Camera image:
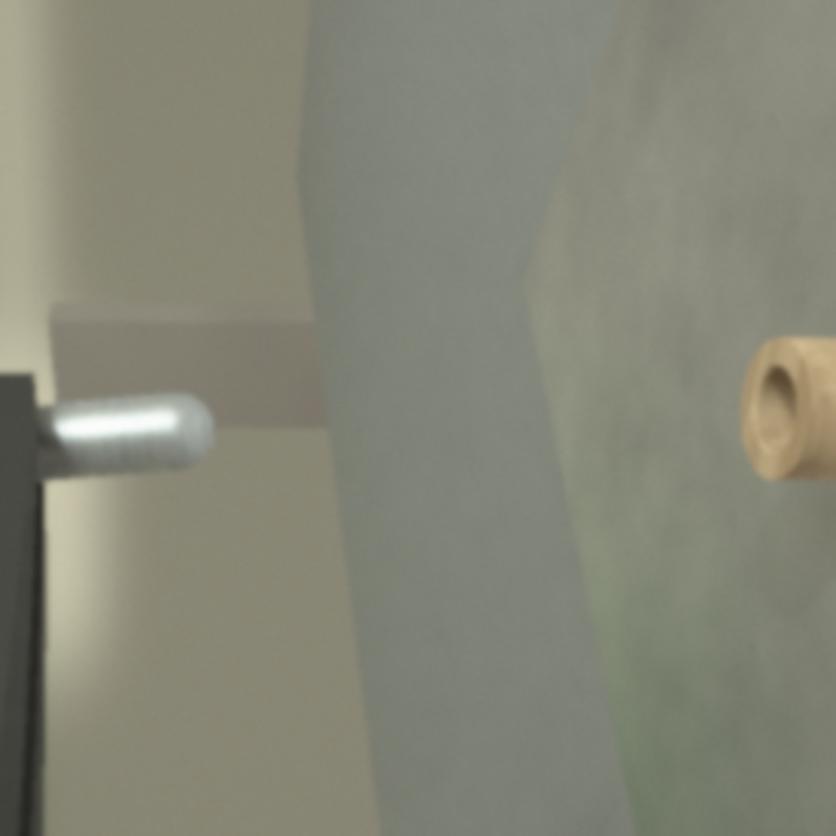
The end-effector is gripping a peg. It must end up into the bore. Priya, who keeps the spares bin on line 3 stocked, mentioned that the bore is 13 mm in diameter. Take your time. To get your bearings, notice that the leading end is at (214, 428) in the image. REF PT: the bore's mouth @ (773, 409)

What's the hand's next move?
Swing the peg's tail end 5° toward the top of the picture and 10° to the near side, pivoting on its leading end. Shift the peg 0.0035 m toward the top of the picture and 0.0023 m to the near side. Then guide it straight in.
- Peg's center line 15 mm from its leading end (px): (121, 436)
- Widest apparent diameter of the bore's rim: 83 px
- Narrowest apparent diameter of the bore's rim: 41 px
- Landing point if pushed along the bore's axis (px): (765, 431)
